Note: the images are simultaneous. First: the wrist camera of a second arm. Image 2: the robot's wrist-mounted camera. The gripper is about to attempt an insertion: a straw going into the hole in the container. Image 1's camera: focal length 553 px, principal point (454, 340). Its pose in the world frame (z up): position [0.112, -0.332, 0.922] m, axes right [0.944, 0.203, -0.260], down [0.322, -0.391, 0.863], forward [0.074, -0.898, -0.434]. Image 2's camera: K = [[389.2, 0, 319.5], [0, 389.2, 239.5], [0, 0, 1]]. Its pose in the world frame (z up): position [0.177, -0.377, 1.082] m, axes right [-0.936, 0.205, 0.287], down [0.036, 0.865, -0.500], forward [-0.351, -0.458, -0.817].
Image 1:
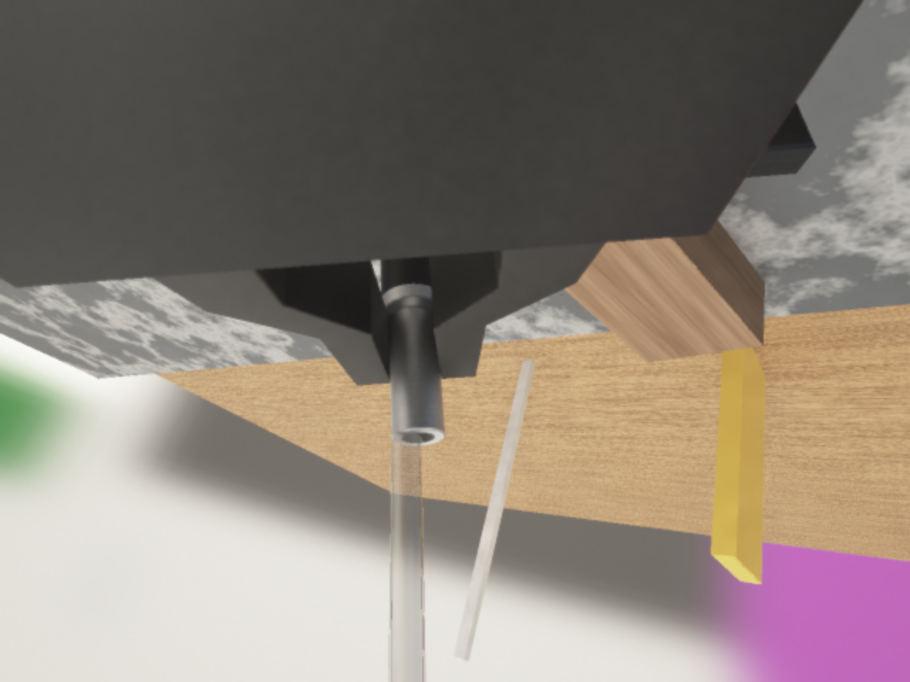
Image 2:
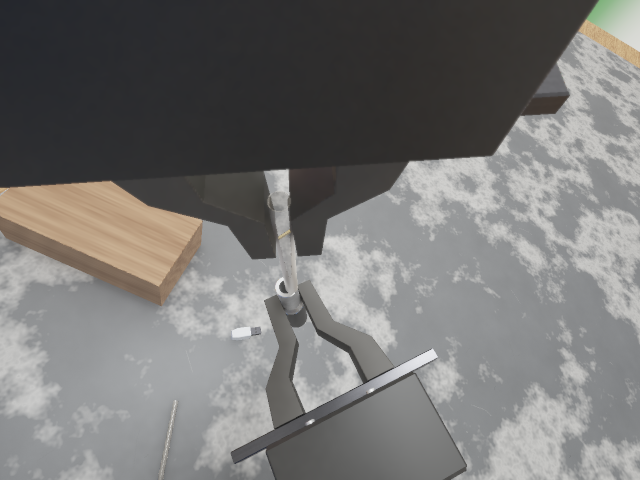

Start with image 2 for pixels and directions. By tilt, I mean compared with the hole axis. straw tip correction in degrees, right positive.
2

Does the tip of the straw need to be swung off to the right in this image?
Yes.

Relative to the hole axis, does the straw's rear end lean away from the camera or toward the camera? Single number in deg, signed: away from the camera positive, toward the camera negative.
-3

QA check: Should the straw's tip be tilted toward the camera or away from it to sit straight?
The tip should be tilted 3° toward the camera.
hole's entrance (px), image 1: (418, 438)
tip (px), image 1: (406, 438)
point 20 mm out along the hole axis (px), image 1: (423, 528)
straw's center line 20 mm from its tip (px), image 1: (406, 529)
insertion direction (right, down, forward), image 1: [-0.08, -0.88, 0.47]
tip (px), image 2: (291, 287)
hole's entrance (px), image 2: (285, 286)
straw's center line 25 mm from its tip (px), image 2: (289, 275)
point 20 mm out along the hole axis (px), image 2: (282, 276)
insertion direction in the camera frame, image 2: [0.01, 0.38, 0.92]
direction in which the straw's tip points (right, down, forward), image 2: [-0.04, 0.34, 0.94]
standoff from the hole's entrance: 0.4 mm
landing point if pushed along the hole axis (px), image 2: (291, 287)
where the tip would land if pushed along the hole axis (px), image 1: (406, 436)
